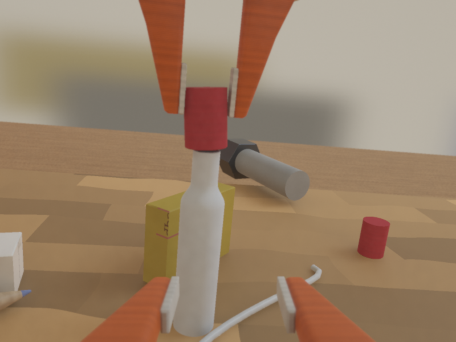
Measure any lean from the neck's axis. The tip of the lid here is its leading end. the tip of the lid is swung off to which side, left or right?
right
